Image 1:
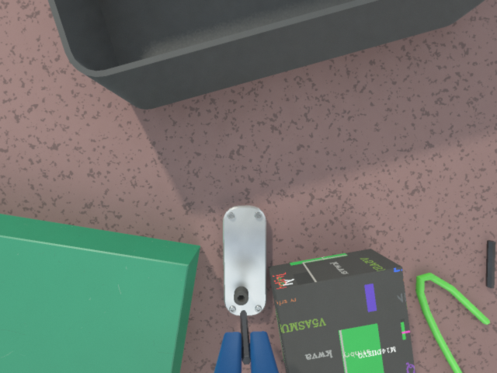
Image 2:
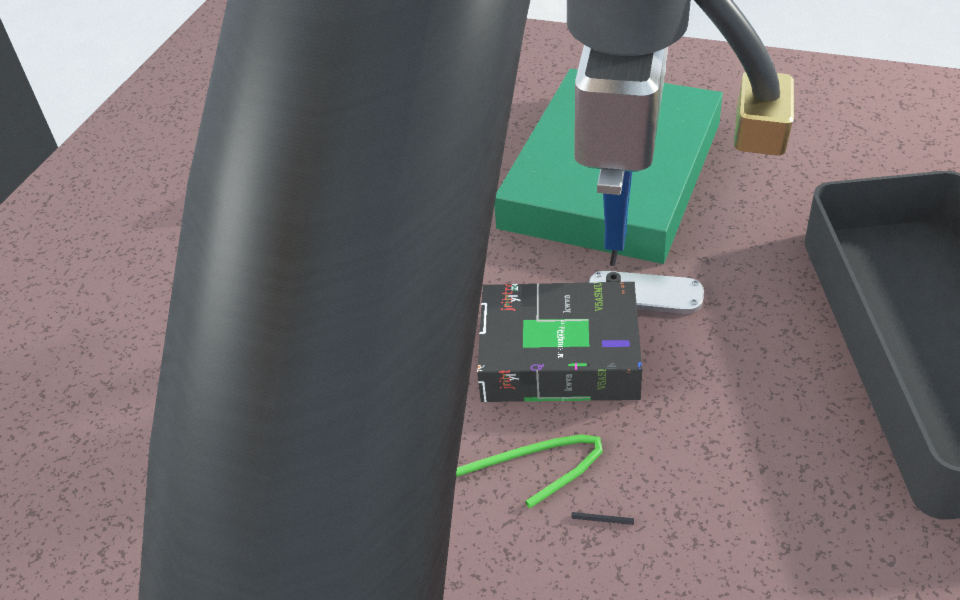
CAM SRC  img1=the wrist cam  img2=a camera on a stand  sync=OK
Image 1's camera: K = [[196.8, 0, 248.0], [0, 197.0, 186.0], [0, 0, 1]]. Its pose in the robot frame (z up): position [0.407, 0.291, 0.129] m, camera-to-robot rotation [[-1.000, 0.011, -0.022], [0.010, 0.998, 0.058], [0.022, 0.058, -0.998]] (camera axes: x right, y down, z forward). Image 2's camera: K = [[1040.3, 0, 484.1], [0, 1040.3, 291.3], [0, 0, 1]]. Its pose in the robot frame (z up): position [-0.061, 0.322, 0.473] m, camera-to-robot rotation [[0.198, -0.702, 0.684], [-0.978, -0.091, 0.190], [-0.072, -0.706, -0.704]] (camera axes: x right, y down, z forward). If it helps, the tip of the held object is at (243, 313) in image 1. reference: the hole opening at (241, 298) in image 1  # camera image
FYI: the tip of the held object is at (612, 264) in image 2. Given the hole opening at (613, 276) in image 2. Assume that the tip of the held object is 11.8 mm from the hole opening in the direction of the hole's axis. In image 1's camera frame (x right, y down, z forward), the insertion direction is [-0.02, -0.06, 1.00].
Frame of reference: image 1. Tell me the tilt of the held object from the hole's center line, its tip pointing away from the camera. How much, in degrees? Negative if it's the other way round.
6.9
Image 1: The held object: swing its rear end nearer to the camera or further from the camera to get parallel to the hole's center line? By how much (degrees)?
6.9° further
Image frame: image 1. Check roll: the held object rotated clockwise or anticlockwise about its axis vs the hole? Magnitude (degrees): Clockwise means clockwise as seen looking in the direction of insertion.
Can't tell exactly from this view: somewhere between 17.0° clockwise and 21.0° anticlockwise. A closer look or another angle would help.
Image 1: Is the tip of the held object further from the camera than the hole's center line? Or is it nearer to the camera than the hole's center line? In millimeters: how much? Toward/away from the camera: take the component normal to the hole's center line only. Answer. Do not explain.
0.6 mm further
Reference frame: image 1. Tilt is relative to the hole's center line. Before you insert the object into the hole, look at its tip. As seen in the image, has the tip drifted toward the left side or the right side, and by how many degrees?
The left side, 2.4 degrees
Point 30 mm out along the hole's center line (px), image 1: (240, 339)
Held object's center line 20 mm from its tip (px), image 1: (245, 338)
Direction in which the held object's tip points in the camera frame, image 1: [-0.07, 0.06, 1.00]
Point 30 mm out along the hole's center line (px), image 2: (614, 241)
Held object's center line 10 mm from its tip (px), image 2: (614, 253)
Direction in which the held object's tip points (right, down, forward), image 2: [-0.04, 0.66, 0.75]
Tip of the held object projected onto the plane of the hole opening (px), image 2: (612, 278)
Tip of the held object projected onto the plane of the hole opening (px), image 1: (243, 299)
